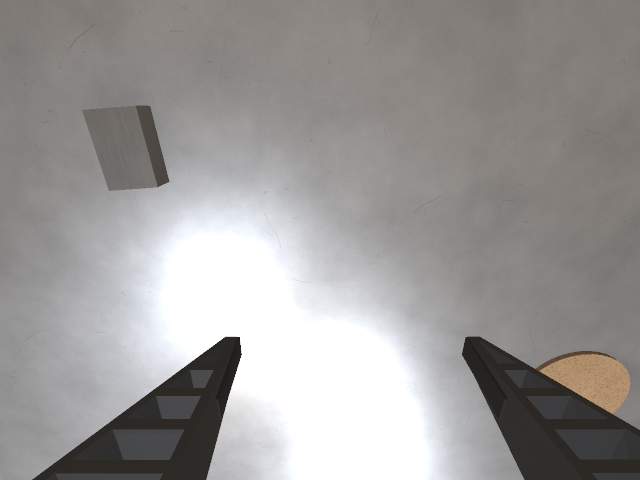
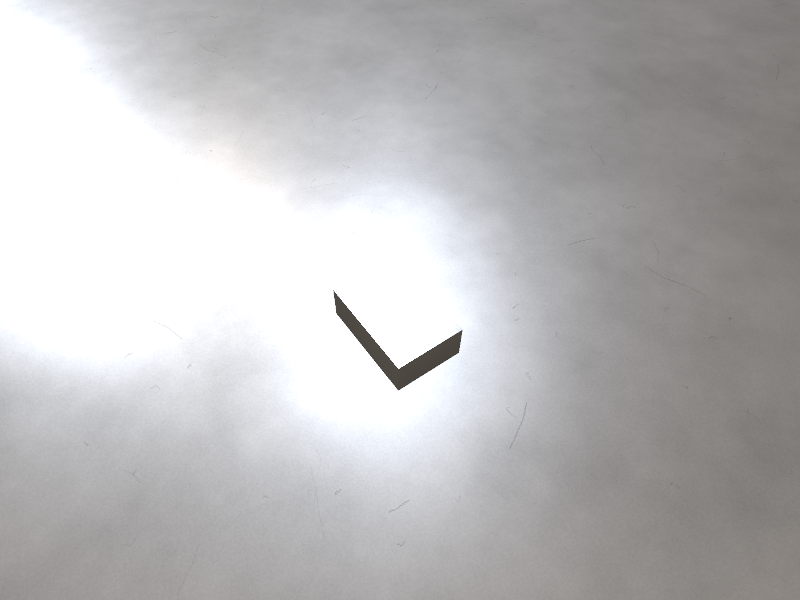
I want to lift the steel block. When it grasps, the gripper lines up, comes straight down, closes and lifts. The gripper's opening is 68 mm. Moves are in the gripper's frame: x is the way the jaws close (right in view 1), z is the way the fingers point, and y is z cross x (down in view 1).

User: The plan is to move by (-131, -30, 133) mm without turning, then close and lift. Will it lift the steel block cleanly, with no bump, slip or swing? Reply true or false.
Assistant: true

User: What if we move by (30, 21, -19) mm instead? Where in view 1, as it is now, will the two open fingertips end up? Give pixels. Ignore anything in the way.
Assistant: (340, 452) and (586, 452)

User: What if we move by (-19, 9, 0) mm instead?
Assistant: (182, 368) and (397, 368)

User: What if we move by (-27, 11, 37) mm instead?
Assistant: (198, 305) and (358, 305)

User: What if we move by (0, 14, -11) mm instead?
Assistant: (236, 411) and (471, 410)

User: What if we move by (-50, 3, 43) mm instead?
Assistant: (149, 282) and (306, 282)

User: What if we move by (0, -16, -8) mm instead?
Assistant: (227, 320) and (487, 320)
